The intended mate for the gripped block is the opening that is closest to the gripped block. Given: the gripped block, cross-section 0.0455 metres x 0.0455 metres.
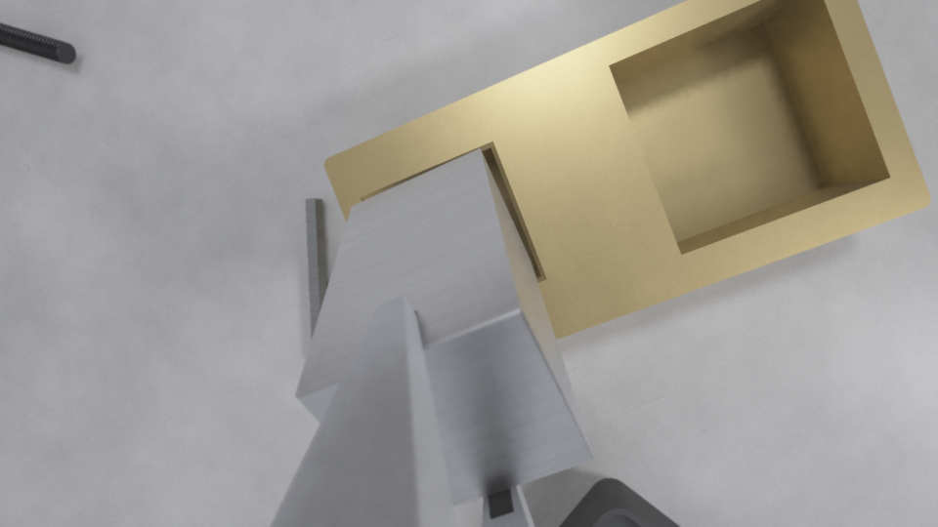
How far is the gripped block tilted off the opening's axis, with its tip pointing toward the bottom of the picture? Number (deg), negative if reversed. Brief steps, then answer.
Tip at (445, 233)
50 mm back along its center line: (450, 325)
If it were straight, that would be at (410, 236)
The difference has a component of 91.6 px toward the bottom of the picture
At about 3.97 px/mm, that's 91.6 / 3.97 = 23.1 mm
Its rear end leans asin(23.1 / 50) = 28° that way, so its tip points toward the top of the picture
Answer: -28
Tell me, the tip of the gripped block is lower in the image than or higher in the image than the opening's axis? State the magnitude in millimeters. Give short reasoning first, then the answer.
Tip at (445, 233), opening at (451, 237)
Gap along the axis ≈ 11.6 mm
Pushed straight in, it lands at (450, 233)
Its miss has a component of 4.2 px toward the top of the picture
Scale that way ≈ 2.76 px/mm
Offset = 4.2 / 2.76 = 1.5 mm
Answer: higher, 1.5 mm
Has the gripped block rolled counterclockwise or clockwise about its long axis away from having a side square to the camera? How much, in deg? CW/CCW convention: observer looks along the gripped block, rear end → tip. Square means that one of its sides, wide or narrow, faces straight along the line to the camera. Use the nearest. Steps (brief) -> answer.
Across its tip, its midline runs from (387, 258) to (505, 208)
Square to the camera, that would run from (379, 237) to (510, 230)
So it's rolled about 22° counterclockwise
Answer: counterclockwise, 22 degrees
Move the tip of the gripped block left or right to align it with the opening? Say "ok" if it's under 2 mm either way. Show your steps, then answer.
Tip at (445, 233), opening at (451, 237)
Gap along the axis ≈ 11.6 mm
Pushed straight in, it lands at (450, 233)
Its miss has a component of 1.4 px left
Scale that way ≈ 2.73 px/mm
Offset = 1.4 / 2.73 = 0.5 mm
Answer: ok
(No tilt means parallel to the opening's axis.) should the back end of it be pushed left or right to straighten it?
left
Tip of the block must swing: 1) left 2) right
2
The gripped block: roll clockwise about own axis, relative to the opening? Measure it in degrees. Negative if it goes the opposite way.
-1
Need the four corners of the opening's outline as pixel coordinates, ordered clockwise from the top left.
(365, 199), (490, 146), (541, 277), (414, 324)
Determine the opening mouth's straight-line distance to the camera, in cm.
18.7 cm
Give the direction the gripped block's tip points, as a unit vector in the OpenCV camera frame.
[-0.07, -0.52, 0.85]
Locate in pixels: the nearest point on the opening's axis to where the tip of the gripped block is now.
(446, 238)
